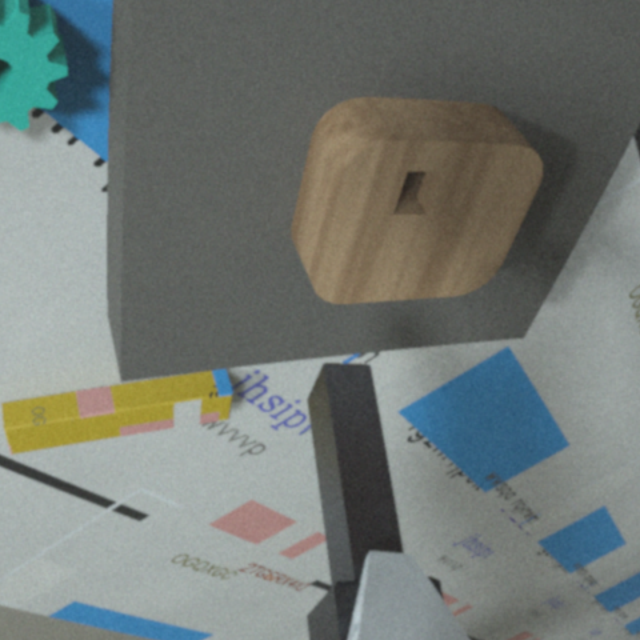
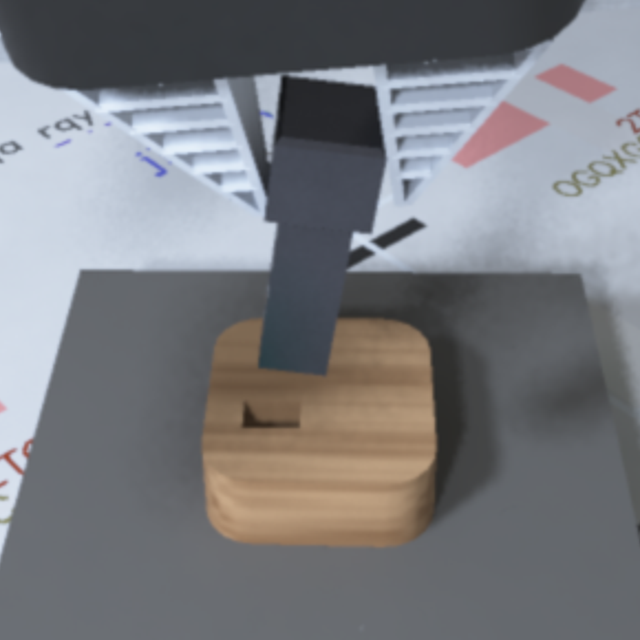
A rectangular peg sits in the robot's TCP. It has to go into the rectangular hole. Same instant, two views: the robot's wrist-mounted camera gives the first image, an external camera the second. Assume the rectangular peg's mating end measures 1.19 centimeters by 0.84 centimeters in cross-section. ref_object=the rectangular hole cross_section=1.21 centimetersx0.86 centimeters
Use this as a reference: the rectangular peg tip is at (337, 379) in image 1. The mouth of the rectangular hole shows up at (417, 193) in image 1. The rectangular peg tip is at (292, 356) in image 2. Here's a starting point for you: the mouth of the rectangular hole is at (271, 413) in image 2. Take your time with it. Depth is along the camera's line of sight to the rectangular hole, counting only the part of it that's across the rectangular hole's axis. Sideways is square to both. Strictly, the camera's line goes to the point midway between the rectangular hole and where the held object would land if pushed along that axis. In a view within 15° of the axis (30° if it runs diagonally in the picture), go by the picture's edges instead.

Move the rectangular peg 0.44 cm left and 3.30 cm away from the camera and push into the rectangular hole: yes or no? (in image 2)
No. Swing the rectangular peg's tail end 7° left and 9° away from the camera, pivoting on its tip. Then make that move, and push it straight in.
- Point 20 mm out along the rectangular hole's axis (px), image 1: (455, 253)
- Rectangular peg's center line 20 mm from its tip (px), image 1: (353, 483)
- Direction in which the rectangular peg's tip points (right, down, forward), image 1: [-0.10, -0.90, 0.42]
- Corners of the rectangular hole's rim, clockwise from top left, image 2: (244, 399), (301, 400), (299, 428), (241, 427)
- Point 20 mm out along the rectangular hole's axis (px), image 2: (268, 339)
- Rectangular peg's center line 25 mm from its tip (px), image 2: (309, 256)
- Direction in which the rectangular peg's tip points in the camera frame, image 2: [-0.09, 0.77, 0.64]
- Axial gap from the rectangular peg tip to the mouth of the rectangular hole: 4.34 cm
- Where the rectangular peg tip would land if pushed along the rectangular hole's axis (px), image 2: (298, 532)
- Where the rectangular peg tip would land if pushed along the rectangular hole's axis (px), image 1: (270, 222)
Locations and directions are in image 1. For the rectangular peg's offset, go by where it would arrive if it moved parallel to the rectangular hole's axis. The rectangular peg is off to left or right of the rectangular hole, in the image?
Left
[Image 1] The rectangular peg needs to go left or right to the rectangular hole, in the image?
Right
